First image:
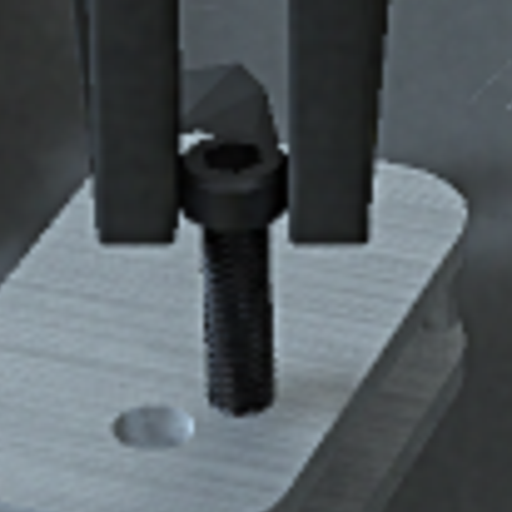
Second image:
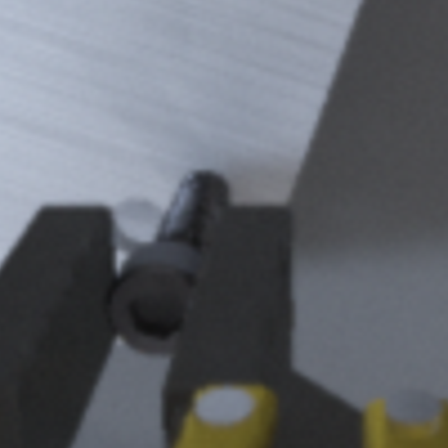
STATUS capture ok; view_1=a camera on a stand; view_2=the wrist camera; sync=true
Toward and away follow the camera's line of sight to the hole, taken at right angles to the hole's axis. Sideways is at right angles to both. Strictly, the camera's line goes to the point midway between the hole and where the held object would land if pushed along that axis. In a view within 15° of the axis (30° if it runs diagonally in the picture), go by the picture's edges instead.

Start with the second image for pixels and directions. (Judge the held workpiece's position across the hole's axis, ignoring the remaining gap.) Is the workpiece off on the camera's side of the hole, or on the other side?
the camera's side

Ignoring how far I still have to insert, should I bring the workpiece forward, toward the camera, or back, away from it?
I should bring it back.

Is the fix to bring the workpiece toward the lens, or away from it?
Away from the lens, 9 mm.

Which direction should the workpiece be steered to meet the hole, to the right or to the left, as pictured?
It should be steered to the left.

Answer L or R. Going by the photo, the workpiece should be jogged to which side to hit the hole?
L

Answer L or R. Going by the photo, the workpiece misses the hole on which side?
R
